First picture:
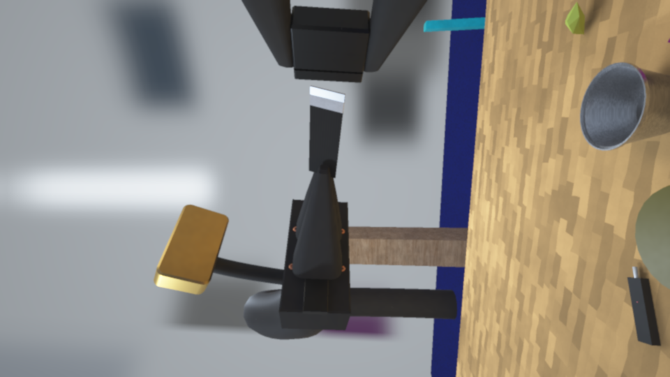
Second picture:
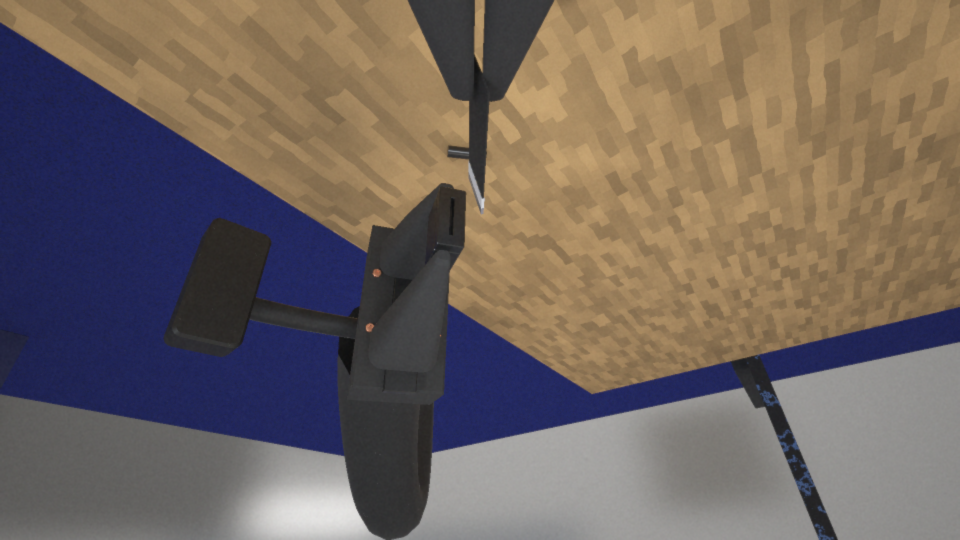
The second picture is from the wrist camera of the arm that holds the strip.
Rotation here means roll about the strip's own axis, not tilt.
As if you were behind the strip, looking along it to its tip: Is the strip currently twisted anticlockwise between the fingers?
yes

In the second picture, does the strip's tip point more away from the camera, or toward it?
away

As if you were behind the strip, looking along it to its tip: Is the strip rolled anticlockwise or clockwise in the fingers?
anticlockwise

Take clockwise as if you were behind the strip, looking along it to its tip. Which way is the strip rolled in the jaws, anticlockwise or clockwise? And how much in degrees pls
anticlockwise, 17.3°

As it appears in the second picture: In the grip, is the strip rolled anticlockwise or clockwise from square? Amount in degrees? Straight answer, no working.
anticlockwise, 17.3°
